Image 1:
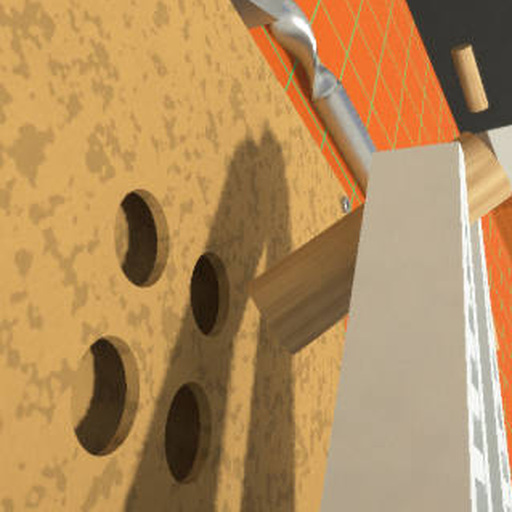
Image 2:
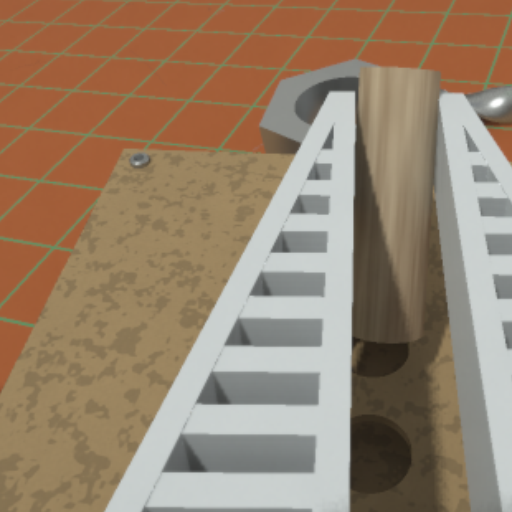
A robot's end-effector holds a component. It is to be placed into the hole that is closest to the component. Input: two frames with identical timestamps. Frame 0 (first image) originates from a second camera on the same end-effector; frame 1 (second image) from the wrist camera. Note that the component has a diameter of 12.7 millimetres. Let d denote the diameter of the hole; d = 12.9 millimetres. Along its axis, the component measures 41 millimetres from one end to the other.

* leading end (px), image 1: [270, 319]
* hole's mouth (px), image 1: [211, 294]
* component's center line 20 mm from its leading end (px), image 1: [379, 241]
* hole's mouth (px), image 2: [372, 346]
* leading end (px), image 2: [383, 330]
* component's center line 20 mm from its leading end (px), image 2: [391, 206]
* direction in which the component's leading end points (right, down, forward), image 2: [-0.06, 1.00, 0.07]
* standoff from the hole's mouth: 9.5 mm
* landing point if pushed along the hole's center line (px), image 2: [381, 367]
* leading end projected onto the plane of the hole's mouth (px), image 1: [211, 325]
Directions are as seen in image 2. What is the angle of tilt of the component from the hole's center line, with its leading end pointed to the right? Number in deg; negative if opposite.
-1
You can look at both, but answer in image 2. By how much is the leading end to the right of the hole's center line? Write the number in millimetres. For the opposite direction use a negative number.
1.8
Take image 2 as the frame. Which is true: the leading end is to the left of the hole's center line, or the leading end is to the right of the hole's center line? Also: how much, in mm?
1.8 mm right
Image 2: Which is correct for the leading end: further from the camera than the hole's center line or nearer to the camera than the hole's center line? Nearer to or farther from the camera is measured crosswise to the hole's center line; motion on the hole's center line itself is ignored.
nearer
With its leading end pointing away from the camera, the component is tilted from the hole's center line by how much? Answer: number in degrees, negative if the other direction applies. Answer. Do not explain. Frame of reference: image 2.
-33
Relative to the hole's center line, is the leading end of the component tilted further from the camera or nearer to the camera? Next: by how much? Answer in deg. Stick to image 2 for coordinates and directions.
33° nearer
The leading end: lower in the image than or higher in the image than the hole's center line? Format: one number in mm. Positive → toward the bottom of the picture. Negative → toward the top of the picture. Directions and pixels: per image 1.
4.7
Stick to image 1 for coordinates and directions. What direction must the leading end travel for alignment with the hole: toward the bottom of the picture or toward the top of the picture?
up
